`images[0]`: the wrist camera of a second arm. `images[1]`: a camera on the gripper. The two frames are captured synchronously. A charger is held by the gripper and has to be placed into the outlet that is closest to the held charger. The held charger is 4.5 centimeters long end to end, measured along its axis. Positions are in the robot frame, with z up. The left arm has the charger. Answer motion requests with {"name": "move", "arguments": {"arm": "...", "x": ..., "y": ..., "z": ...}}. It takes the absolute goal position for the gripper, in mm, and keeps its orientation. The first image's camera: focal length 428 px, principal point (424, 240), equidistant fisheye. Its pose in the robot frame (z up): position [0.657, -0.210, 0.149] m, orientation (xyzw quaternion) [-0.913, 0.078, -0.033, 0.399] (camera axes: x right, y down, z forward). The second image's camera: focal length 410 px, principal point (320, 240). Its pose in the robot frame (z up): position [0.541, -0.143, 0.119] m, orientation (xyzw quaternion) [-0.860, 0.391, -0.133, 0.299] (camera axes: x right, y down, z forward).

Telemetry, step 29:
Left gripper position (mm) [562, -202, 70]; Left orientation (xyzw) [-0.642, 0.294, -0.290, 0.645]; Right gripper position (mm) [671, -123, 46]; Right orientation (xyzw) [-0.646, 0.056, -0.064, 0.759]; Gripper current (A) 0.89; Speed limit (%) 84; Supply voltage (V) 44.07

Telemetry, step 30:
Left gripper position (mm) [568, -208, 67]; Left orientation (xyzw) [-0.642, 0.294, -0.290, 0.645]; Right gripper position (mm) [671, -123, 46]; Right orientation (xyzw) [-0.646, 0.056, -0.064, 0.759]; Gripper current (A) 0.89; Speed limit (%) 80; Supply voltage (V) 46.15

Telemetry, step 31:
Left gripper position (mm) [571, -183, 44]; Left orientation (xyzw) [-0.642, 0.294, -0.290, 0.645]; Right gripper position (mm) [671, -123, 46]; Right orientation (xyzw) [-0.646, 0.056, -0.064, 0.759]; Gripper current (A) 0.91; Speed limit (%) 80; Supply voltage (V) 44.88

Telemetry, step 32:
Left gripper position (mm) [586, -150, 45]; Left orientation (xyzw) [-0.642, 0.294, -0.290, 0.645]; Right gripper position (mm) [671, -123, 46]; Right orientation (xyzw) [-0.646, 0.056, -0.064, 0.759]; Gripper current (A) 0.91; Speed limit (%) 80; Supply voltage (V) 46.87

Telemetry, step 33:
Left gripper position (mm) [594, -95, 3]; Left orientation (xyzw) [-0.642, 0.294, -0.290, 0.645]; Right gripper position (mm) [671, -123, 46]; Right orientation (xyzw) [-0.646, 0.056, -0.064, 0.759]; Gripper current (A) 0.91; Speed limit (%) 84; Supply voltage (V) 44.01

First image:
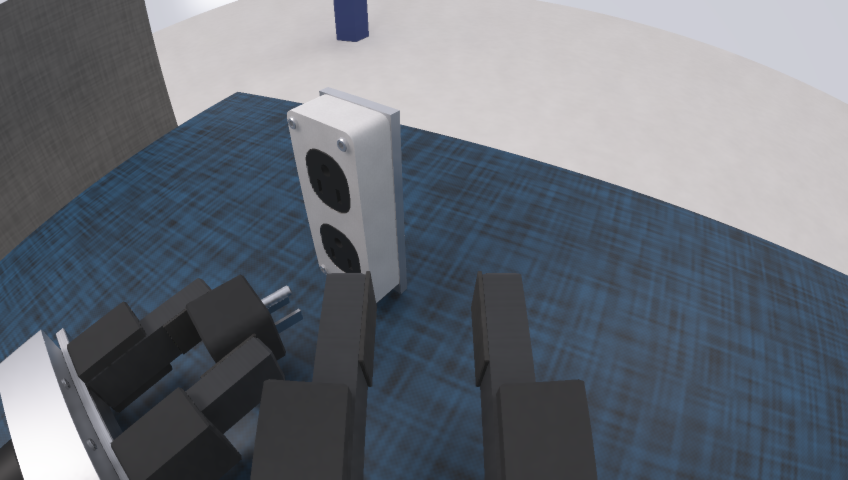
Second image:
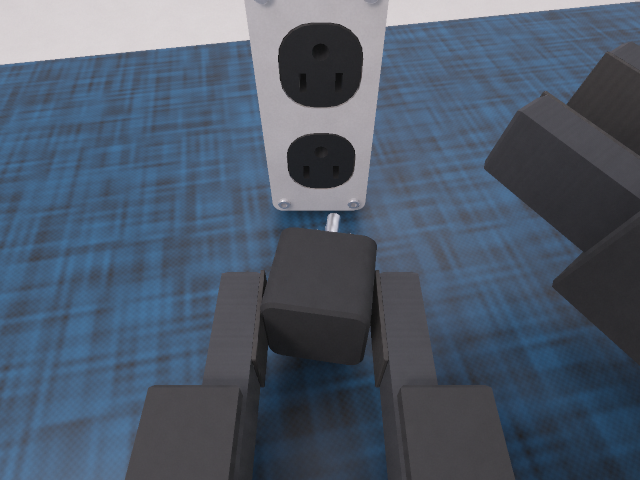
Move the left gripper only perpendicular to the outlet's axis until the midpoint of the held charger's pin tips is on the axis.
{"name": "move", "arguments": {"arm": "left", "x": 591, "y": -91, "z": 4}}

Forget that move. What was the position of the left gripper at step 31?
[571, -183, 44]
